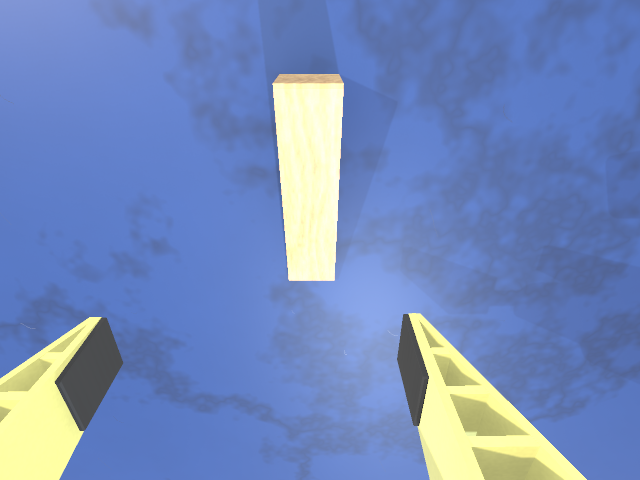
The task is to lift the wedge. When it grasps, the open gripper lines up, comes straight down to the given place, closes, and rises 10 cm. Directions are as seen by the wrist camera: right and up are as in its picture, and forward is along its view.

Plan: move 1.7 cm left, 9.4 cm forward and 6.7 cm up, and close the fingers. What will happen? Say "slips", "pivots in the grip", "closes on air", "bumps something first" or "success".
bumps something first

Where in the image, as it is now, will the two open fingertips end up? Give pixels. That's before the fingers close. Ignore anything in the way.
[182, 157] and [325, 156]

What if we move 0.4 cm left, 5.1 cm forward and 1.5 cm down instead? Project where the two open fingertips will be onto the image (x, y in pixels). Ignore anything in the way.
[177, 342] and [362, 340]
